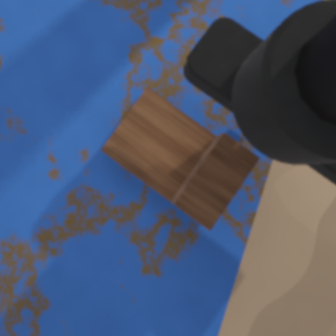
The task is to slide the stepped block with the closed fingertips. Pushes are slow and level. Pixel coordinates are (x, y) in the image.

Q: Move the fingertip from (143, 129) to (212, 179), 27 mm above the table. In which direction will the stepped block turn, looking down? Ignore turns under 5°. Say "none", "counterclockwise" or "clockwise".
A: none
